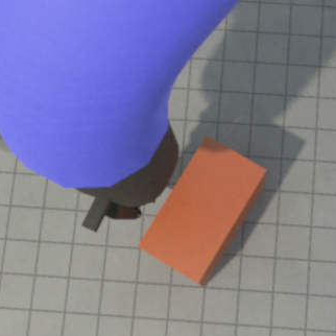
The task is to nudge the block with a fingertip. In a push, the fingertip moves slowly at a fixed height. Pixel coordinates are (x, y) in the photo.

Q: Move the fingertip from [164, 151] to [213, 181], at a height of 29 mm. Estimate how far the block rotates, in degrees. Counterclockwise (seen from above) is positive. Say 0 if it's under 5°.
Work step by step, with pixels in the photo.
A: In the photo, it goes mostly right.
The center of mass is at [205, 214].
The push's line passes above the center of mass.
Pushing right, above the center of mass, turns it clockwise.
Answer: -20
